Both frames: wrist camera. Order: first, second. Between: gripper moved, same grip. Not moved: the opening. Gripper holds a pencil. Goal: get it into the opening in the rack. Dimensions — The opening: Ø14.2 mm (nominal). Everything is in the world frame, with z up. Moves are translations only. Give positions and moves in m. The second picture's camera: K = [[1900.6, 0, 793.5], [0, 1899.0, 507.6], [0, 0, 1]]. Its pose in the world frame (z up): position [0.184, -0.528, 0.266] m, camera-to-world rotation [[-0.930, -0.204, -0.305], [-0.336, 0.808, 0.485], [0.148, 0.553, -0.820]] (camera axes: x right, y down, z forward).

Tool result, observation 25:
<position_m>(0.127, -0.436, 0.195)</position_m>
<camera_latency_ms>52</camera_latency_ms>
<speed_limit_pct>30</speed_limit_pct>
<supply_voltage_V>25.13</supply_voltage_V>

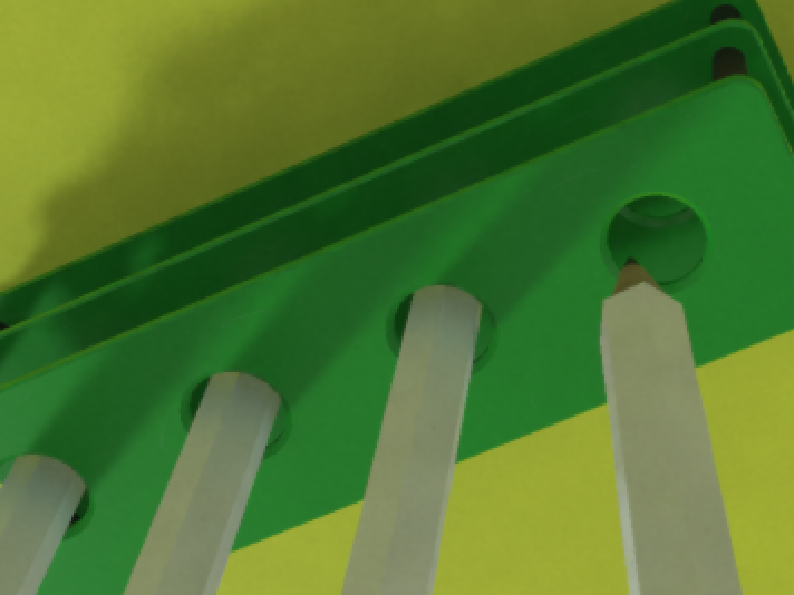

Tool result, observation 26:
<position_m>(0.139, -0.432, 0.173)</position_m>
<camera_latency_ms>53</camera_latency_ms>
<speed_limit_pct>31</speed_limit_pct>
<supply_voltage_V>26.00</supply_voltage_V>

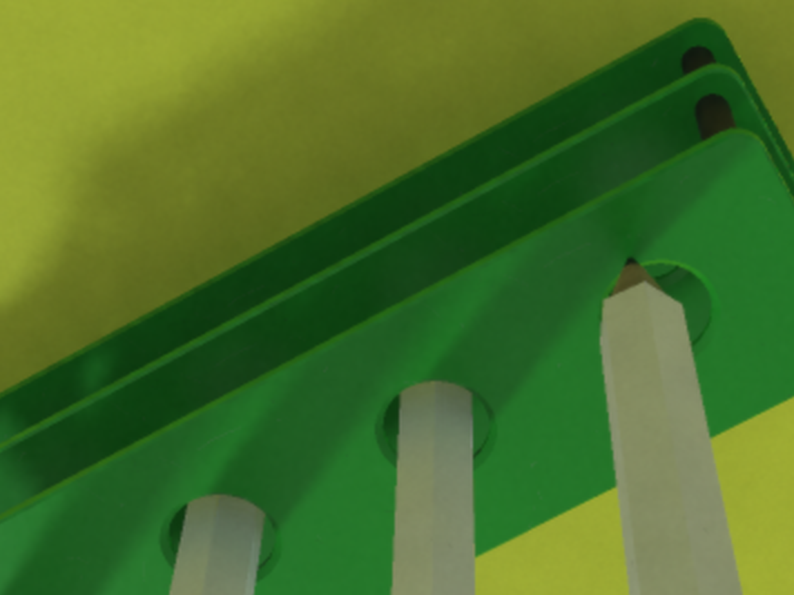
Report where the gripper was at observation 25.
(0.127, -0.436, 0.195)
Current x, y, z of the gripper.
(0.139, -0.432, 0.173)
